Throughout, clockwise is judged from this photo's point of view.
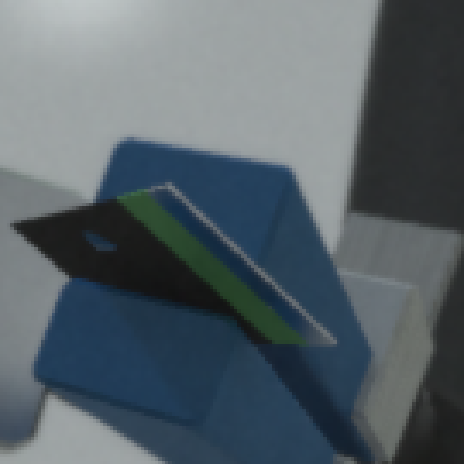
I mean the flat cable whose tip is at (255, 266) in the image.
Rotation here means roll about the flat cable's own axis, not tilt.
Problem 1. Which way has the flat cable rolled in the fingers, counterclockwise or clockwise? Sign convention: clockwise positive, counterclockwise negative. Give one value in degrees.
16
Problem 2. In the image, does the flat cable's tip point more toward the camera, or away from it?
Toward
